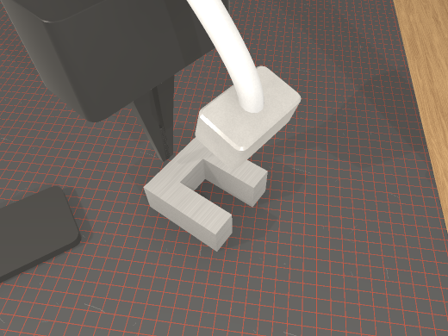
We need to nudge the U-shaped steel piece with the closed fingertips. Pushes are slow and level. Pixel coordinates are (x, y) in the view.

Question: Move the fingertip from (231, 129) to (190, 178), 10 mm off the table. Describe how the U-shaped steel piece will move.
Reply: It slides, and turns counterclockwise by about 25° (seen from above).
